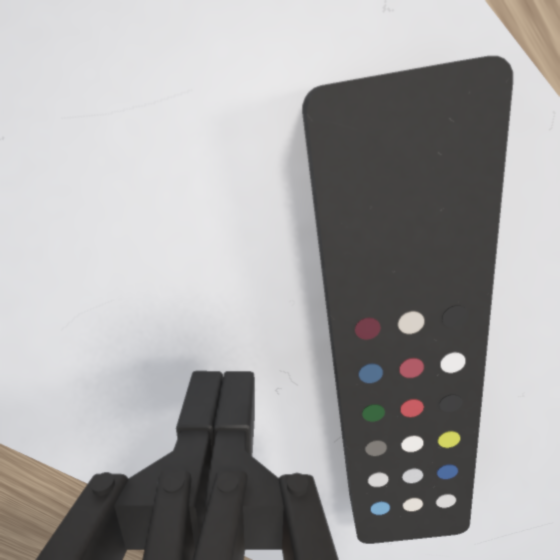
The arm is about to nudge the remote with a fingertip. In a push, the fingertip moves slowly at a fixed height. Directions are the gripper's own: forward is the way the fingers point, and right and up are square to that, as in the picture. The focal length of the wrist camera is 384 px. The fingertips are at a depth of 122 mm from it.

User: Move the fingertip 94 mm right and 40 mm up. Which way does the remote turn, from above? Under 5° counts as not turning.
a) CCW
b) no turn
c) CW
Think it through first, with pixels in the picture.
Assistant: The push goes from (224, 393) to (557, 284).
In the picture, it goes mostly right.
The center of mass is at (402, 359). Projected to the push's height, it's at (407, 369).
The push's line passes above the center of mass.
Pushing right, above the center of mass, turns it clockwise.
Answer: c

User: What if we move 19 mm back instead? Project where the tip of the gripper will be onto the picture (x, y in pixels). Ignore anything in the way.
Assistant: (216, 443)

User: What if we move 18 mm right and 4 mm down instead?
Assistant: (282, 403)
